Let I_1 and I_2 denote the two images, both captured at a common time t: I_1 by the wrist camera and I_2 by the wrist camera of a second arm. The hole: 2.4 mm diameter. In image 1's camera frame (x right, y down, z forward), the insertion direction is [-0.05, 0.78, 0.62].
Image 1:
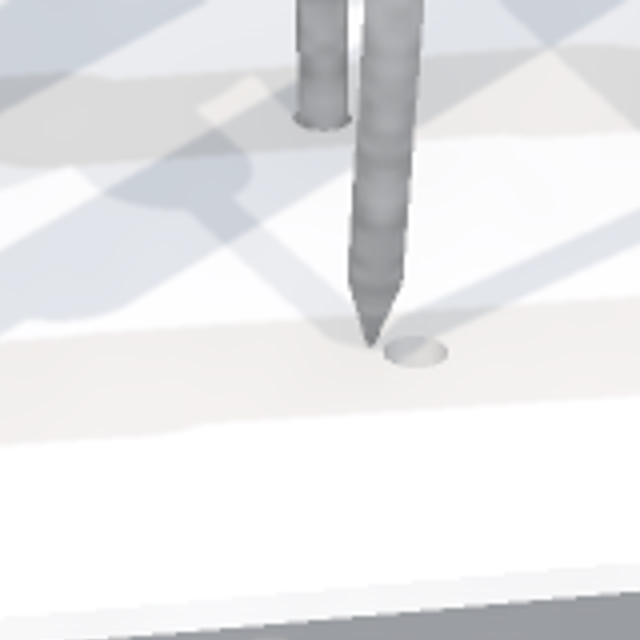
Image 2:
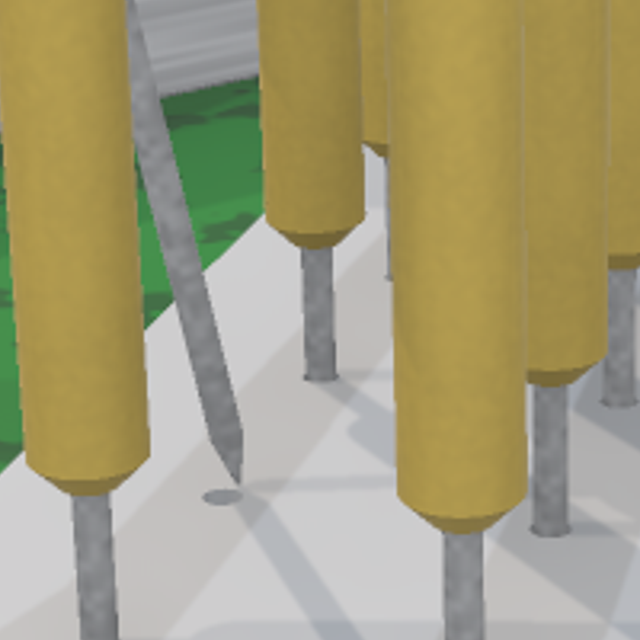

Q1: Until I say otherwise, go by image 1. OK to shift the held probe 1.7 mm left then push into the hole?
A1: No. That move goes the wrong way. Tilt the held probe's rear end 3° left and 11° to the far side, pivoting on its tip. Move the held probe 1.7 mm right. Then guide it straight in.
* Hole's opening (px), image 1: x=415, y=351
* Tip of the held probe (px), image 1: x=370, y=344
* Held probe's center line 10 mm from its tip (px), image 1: x=386, y=119
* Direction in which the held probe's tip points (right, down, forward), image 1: [-0.11, 0.65, 0.75]
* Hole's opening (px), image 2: x=222, y=497
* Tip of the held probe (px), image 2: x=238, y=484
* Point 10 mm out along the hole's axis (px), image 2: x=215, y=338
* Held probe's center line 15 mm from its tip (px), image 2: x=179, y=248
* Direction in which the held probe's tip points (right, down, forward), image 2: [0.22, 0.93, 0.28]
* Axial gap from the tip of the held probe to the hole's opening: 0.2 mm
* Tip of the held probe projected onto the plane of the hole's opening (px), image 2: x=239, y=487
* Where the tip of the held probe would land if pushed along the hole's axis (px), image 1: x=370, y=348
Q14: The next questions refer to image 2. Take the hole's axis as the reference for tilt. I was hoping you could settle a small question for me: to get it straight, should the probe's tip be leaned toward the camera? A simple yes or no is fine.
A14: No
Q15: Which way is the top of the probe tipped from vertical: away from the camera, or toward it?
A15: away
